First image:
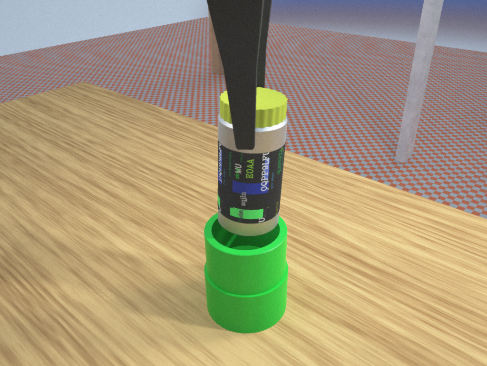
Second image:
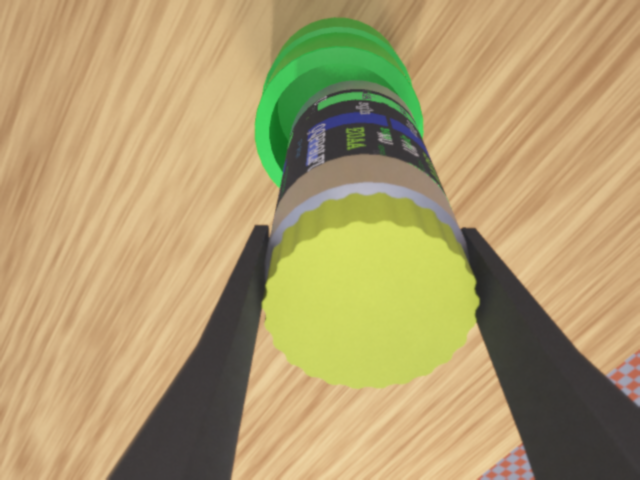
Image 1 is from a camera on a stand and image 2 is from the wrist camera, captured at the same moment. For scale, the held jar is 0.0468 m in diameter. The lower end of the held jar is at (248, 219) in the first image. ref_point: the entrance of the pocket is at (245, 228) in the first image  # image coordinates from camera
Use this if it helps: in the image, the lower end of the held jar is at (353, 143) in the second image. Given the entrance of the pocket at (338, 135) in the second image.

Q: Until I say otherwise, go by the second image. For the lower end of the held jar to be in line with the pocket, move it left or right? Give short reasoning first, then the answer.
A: Leading end at (353, 143), pocket at (338, 135)
Gap along the axis ≈ 4.7 mm
Pushed straight in, it lands at (353, 139)
Its miss has a component of 14.1 px right
Scale that way ≈ 2.66 px/mm
Offset = 14.1 / 2.66 = 5.3 mm
Answer: Left
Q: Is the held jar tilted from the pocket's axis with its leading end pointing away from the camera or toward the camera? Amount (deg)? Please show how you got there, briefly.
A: Leading end at (353, 143)
50 mm back along its center line: (359, 206)
If it were straight, that would be at (360, 199)
The difference has a component of 7.4 px away from the camera
At about 3.19 px/mm, that's 7.4 / 3.19 = 2.3 mm
Its tail end leans asin(2.3 / 50) = 3° that way, so its leading end points toward the camera
Answer: Toward, 3°
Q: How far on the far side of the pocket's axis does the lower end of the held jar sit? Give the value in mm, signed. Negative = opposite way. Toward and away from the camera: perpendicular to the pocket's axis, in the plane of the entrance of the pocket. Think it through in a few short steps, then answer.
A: The second image: leading end at (353, 143), pocket at (338, 135)
The first image: leading end at (248, 219), pocket at (245, 228)
Let g be the gap along the axis, d the offset away from the second image's camera, and s the offset to the right in the second image
s ≈ 5.3 mm
In the second image it looks 2.8 mm out along the axis: 0.3 g + 0.95 d - 0.04 s = 2.8
In the first image it looks 6.9 mm out along the axis: 0.81 g - 0.02 d + 0.59 s = 6.9
Solving: g = 4.7 mm, d = 1.7 mm
Answer: 1.7
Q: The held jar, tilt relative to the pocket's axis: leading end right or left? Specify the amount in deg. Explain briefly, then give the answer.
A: Leading end at (353, 143)
50 mm back along its center line: (359, 206)
If it were straight, that would be at (360, 199)
The difference has a component of 1.3 px left
At about 3.52 px/mm, that's 1.3 / 3.52 = 0.4 mm
Its tail end leans asin(0.4 / 50) = 0° that way
Answer: 0°
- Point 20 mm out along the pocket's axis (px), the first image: (245, 206)
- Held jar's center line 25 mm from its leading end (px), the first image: (249, 191)
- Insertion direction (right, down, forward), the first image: [0.01, 0.87, 0.50]
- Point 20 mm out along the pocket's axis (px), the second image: (339, 153)
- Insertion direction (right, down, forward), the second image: [0.02, -0.48, 0.87]
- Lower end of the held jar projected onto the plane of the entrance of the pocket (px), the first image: (248, 224)
